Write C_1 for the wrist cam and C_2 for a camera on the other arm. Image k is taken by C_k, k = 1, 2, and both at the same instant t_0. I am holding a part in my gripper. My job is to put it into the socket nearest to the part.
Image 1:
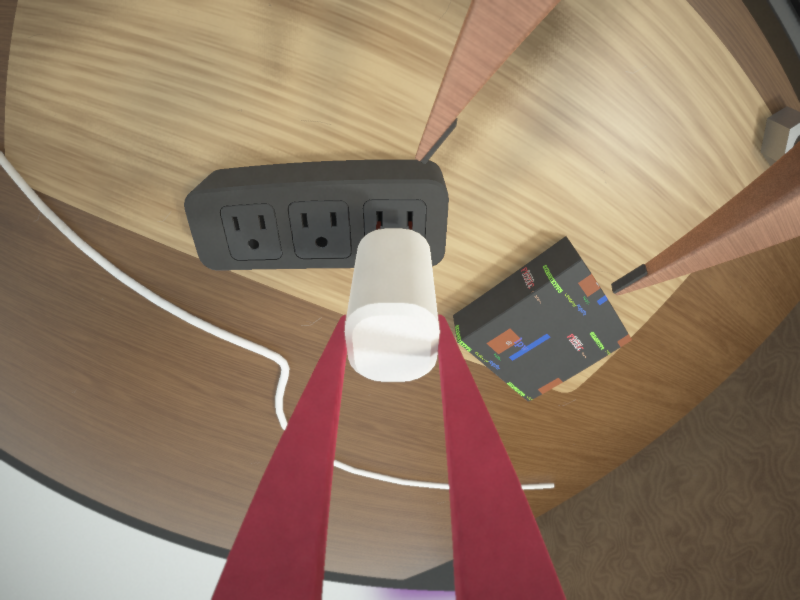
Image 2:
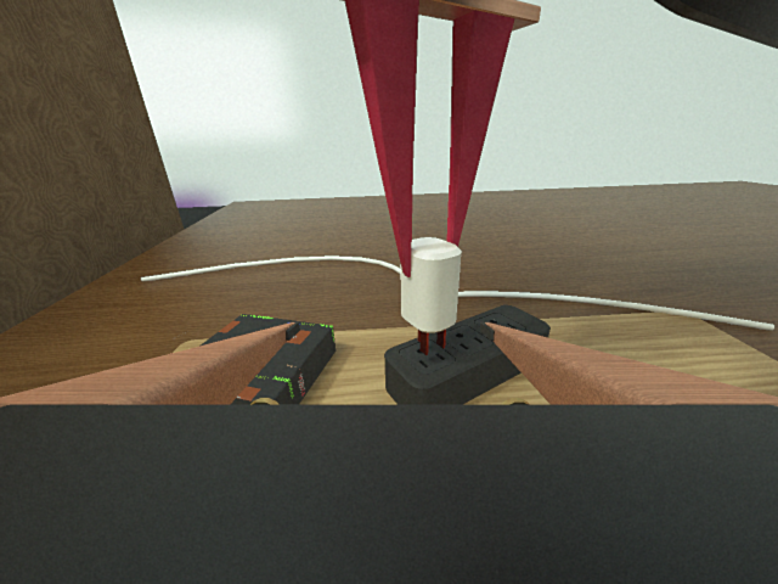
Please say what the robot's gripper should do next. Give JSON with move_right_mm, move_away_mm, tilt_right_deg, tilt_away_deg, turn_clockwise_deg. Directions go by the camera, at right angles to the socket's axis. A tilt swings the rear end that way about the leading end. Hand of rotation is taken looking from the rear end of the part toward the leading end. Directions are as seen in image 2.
{"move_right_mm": 0.0, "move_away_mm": -0.1, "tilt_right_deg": 0, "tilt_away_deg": 0, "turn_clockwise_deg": 0}
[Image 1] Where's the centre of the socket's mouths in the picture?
[394, 229]
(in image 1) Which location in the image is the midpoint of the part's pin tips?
[394, 238]
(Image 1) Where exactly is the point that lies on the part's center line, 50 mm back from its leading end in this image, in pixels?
[392, 319]
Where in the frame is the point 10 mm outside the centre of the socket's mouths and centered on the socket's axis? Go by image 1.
[394, 241]
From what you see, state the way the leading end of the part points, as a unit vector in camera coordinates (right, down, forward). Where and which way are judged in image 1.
[0.00, -0.62, 0.78]
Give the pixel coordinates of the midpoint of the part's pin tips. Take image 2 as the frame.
[427, 345]
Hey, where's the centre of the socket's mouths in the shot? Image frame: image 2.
[426, 355]
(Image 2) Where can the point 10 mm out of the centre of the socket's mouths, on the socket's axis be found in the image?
[427, 342]
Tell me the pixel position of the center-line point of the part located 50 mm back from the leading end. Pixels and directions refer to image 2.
[429, 269]
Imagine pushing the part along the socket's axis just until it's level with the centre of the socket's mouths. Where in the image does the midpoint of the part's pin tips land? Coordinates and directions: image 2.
[426, 355]
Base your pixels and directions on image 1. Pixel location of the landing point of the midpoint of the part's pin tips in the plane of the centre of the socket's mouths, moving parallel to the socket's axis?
[394, 230]
